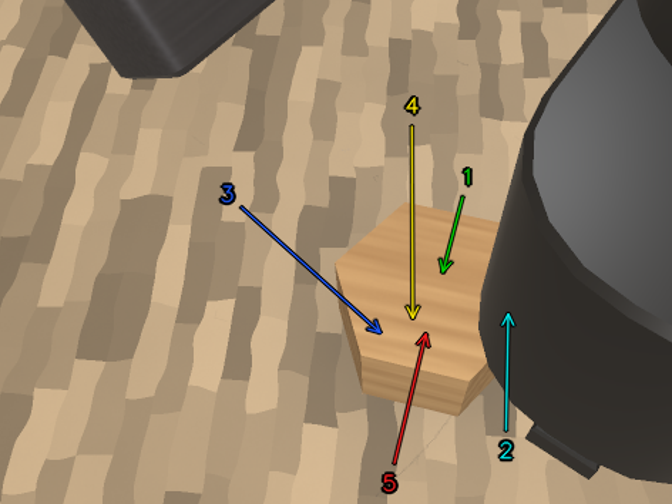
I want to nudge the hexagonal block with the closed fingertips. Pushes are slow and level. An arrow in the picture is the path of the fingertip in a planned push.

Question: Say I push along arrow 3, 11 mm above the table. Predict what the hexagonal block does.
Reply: It slides, and turns counterclockwise by about 20° (seen from above).
